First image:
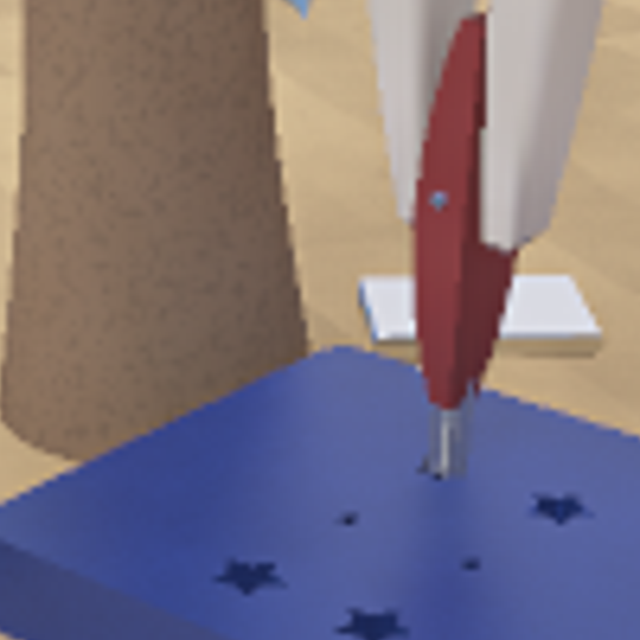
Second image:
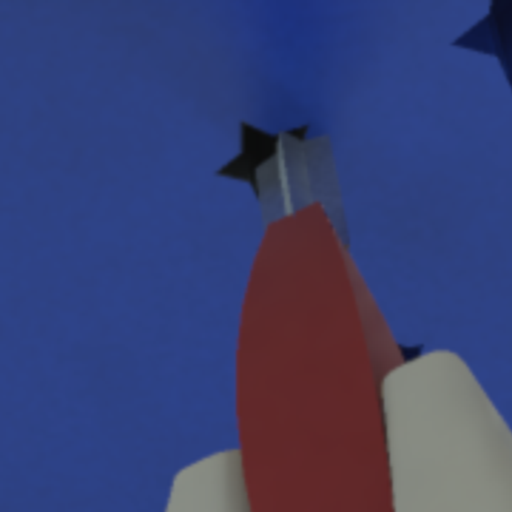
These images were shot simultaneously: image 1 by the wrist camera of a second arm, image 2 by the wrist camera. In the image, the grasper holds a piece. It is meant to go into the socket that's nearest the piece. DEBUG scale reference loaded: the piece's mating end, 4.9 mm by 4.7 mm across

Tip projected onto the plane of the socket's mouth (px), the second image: [297, 158]
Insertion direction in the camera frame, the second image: [0.03, -0.63, 0.77]
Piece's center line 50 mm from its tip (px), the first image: [482, 53]
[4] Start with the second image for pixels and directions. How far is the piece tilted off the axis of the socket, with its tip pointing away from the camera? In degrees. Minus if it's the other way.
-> 2
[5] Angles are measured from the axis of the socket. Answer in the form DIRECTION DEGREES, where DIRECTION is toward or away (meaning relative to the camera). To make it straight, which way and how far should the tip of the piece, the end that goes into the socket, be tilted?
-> toward 2
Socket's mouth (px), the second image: [269, 162]
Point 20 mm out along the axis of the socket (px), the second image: [286, 363]
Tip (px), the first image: [446, 470]
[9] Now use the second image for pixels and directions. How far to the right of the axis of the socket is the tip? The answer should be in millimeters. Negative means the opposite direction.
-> 2
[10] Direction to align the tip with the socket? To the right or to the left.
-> Left
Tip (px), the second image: [297, 160]
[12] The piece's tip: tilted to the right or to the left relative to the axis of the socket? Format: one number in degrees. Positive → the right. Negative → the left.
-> -2
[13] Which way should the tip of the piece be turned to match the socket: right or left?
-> Right
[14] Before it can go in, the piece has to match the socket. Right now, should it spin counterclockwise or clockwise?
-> counterclockwise
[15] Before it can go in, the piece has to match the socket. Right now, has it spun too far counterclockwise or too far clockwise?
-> clockwise
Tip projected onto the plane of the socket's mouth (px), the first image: [446, 472]
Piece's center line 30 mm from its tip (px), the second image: [350, 470]
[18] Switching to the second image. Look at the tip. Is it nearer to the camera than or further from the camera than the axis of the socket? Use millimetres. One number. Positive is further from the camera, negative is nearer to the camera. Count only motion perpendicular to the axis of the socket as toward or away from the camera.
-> 0
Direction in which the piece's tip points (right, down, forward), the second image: [0.00, -0.61, 0.79]
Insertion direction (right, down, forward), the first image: [-0.01, 0.86, 0.51]
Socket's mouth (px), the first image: [439, 467]
